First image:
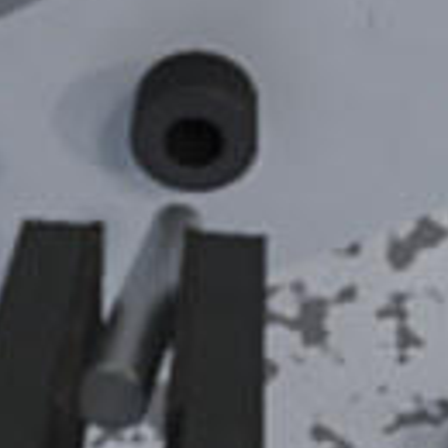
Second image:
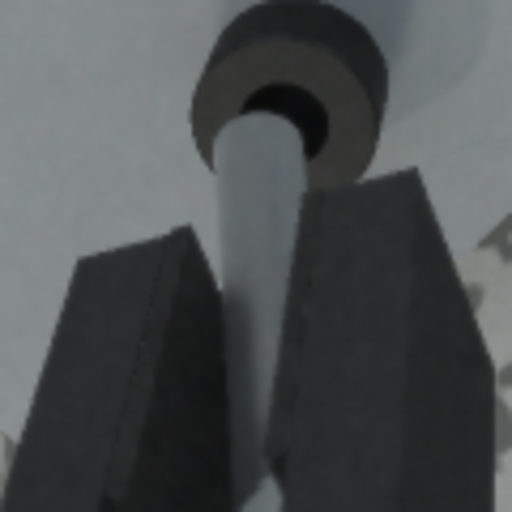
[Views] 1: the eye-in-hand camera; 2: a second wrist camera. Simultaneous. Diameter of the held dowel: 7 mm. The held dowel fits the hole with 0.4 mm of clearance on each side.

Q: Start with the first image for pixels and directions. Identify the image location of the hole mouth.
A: [194, 142]
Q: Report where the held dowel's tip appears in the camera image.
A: [179, 229]
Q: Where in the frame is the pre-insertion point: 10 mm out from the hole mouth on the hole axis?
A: [191, 190]
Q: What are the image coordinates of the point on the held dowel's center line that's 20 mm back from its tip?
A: [148, 307]
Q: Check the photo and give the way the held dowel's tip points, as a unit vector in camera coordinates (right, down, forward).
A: [0.15, -0.25, 0.96]
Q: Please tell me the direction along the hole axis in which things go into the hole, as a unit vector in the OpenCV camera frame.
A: [0.03, -0.48, 0.88]
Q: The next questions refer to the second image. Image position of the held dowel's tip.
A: [257, 146]
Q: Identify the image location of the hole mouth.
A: [284, 124]
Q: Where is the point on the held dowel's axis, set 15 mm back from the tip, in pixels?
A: [268, 271]
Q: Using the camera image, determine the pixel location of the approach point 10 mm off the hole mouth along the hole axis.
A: [266, 178]
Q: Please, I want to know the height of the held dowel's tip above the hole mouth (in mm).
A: 13 mm
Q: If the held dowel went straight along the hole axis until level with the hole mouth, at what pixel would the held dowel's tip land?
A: [280, 80]
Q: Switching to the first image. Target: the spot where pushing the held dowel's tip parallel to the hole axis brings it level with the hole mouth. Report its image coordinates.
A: [184, 167]
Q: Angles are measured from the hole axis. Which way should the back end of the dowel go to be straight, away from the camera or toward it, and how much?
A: Away from the camera, 14 degrees.
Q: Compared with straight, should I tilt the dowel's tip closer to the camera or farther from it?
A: Closer to the camera.
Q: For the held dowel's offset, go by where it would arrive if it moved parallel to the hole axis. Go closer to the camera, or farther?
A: Closer.
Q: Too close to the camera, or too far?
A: Too far.
